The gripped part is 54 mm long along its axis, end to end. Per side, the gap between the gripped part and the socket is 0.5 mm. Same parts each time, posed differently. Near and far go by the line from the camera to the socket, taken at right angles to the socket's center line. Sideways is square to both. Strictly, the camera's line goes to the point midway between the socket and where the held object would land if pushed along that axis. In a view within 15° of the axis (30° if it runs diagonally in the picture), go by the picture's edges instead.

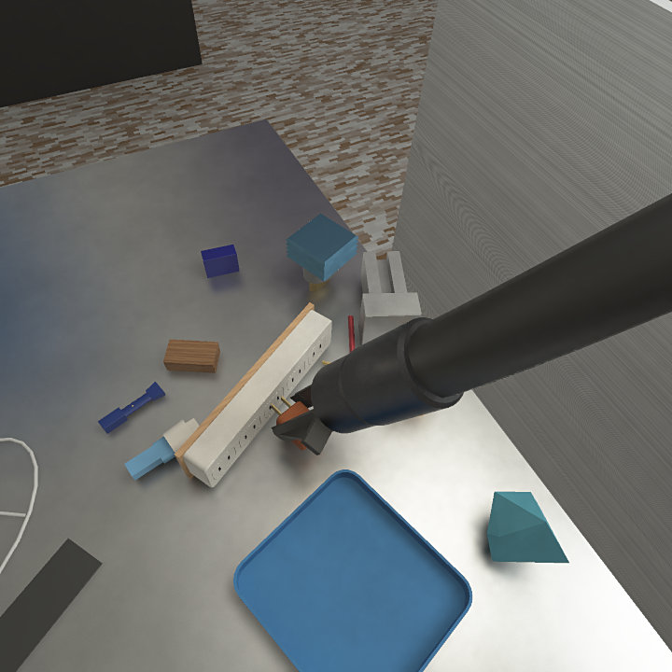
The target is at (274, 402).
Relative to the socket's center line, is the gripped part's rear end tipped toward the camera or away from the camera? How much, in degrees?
Toward, 4°
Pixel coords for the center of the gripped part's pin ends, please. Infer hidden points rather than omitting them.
(276, 401)

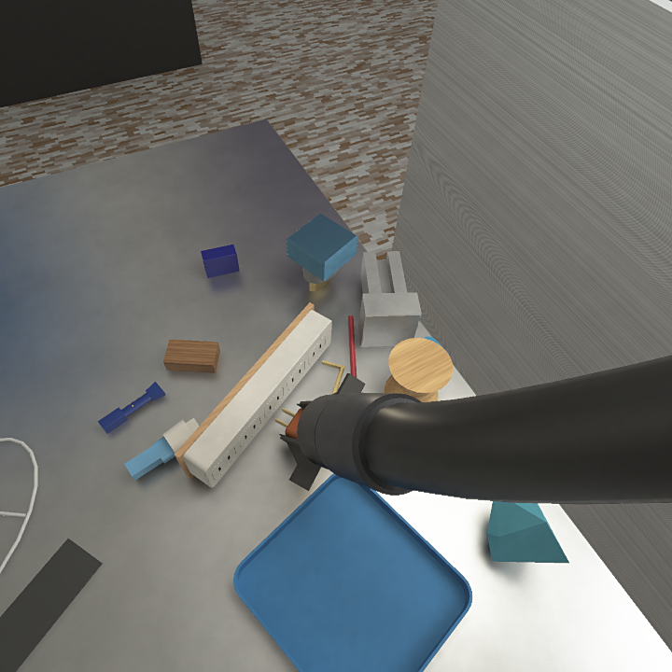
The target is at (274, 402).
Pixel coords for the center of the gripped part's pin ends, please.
(278, 414)

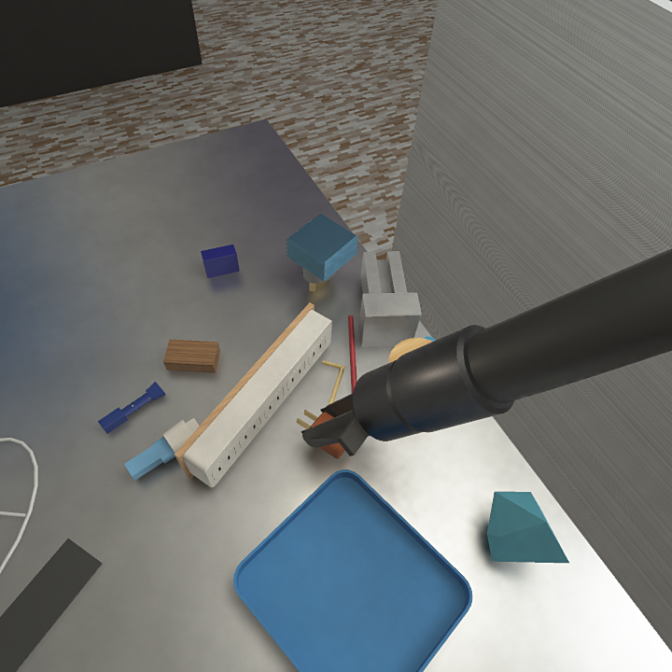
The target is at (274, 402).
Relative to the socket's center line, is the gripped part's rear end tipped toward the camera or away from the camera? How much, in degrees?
0°
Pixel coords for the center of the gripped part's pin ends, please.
(300, 415)

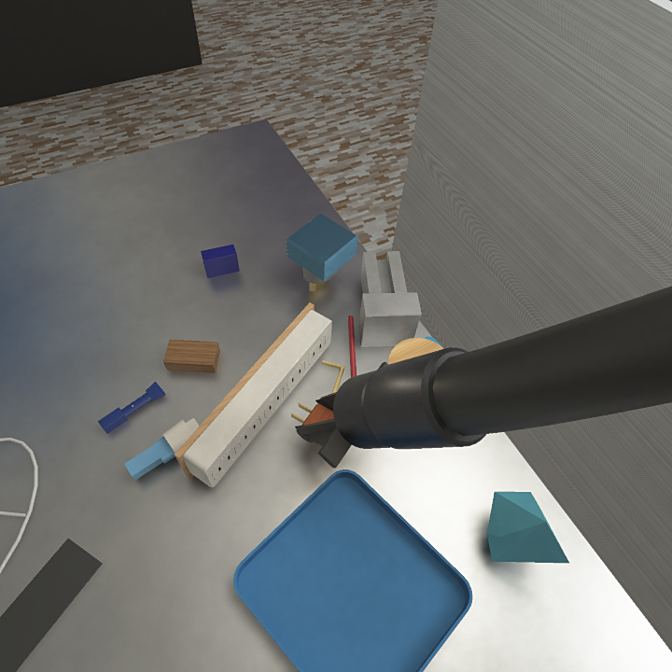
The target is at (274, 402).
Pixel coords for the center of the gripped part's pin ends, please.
(294, 409)

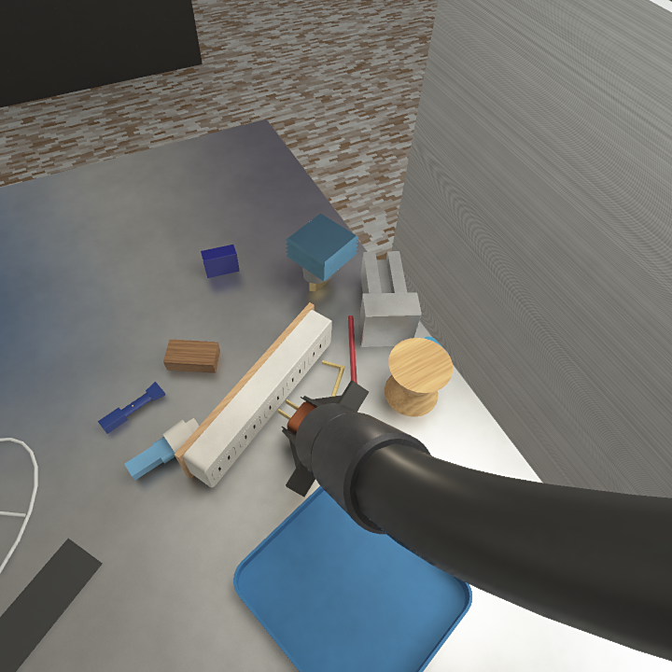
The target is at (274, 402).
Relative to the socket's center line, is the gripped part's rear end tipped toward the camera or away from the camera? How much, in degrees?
Away, 2°
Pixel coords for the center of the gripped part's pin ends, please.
(282, 405)

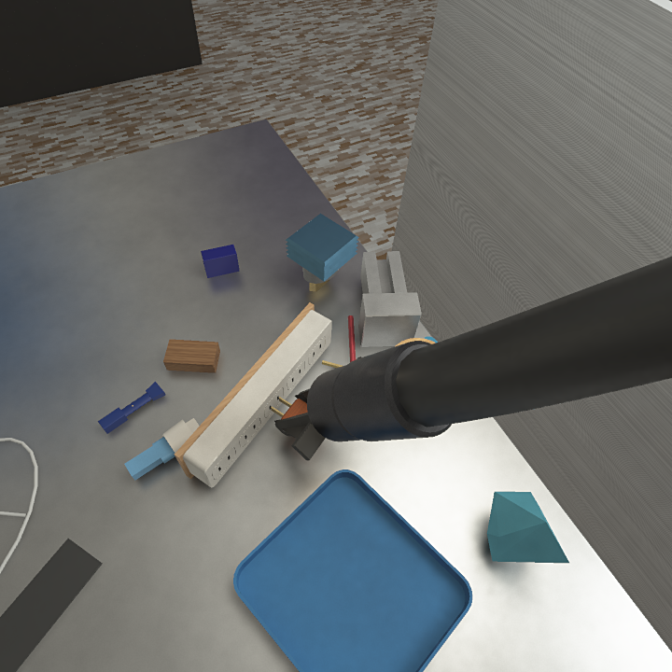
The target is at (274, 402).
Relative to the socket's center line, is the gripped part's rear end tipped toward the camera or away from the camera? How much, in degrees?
0°
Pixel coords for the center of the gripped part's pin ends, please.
(275, 403)

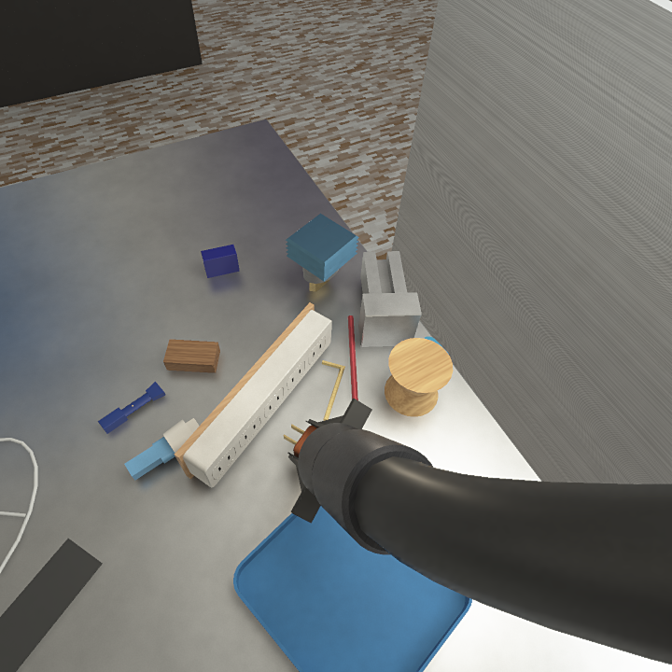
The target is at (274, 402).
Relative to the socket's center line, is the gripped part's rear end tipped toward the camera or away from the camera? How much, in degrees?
Toward, 3°
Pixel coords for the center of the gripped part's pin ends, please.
(287, 431)
